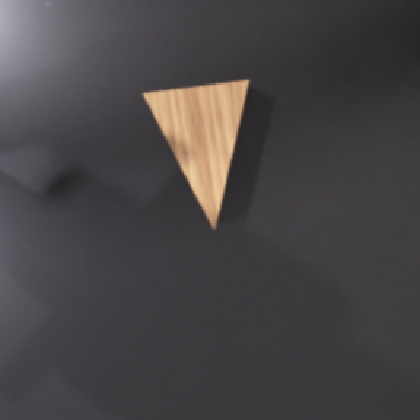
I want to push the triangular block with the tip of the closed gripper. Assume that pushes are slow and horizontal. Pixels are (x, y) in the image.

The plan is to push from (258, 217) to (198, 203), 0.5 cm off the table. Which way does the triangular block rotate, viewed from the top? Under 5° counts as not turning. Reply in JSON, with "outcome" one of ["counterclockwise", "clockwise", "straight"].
{"outcome": "clockwise"}
